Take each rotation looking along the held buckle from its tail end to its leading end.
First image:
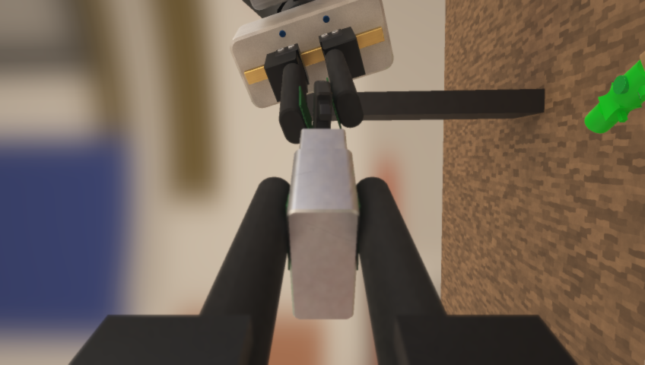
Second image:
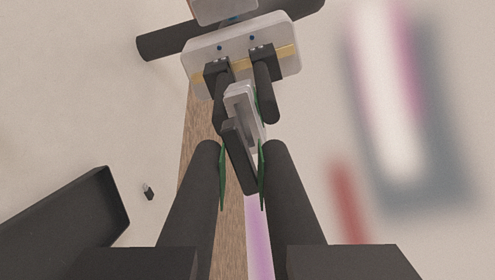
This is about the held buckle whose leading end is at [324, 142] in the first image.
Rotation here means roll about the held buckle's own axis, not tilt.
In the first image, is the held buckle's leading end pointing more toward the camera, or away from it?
toward
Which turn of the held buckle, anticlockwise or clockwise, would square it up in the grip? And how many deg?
19.3° clockwise
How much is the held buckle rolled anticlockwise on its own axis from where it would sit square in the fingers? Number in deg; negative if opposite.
19.3
